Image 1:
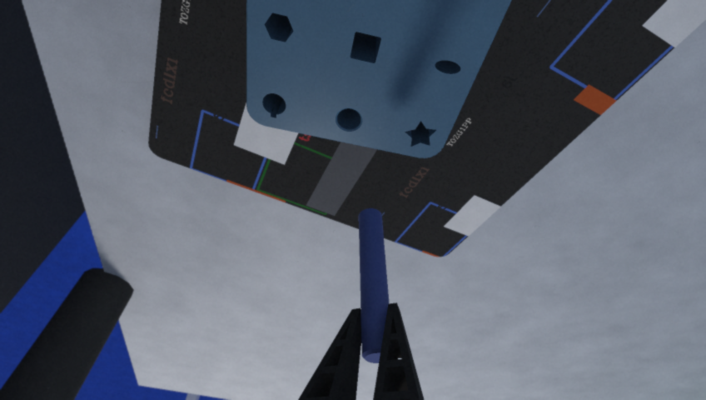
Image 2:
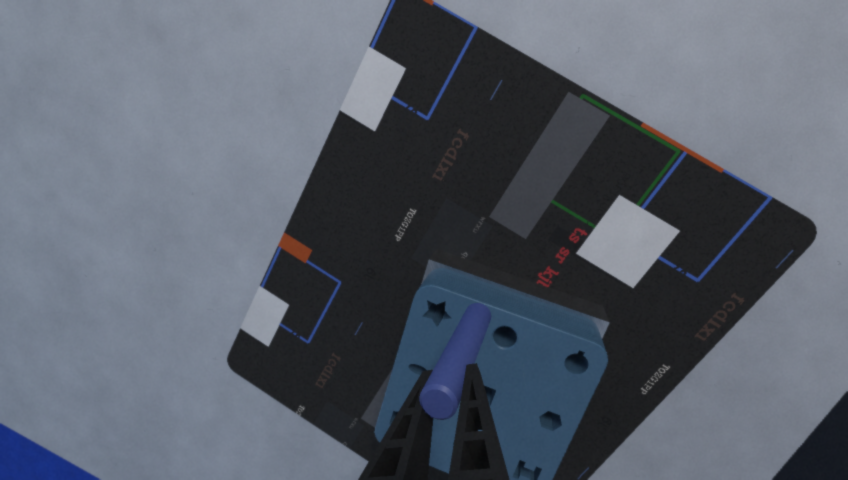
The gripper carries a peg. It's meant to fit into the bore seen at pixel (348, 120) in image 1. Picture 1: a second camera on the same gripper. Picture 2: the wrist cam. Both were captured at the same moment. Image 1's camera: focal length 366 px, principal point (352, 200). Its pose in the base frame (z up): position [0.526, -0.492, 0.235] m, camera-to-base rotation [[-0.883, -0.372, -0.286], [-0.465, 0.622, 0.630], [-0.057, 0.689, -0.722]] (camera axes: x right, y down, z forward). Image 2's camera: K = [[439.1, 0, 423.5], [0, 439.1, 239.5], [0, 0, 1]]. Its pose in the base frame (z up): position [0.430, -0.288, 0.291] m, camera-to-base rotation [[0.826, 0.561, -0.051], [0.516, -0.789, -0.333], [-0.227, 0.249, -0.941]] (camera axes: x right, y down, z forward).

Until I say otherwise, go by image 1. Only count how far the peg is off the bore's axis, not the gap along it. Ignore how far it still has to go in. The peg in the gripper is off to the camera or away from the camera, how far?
Away from the camera, 30.3 mm.

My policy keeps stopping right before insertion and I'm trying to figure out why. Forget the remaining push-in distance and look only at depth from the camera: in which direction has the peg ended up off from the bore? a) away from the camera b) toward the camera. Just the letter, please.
a

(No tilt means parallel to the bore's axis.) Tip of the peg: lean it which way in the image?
Right

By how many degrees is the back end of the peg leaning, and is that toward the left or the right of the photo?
4°, toward the right.

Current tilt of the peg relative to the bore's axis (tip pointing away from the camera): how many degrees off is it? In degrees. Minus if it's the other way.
-1

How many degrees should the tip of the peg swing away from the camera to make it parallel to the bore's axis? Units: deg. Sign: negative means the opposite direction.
1
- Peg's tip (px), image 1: (370, 214)
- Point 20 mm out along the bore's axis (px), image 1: (346, 140)
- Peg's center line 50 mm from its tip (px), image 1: (374, 300)
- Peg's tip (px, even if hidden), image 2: (478, 314)
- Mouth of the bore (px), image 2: (504, 337)
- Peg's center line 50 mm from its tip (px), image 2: (454, 366)
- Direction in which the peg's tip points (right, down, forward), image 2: [0.29, -0.21, 0.93]
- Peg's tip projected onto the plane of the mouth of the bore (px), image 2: (486, 283)
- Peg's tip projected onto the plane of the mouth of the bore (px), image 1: (371, 165)
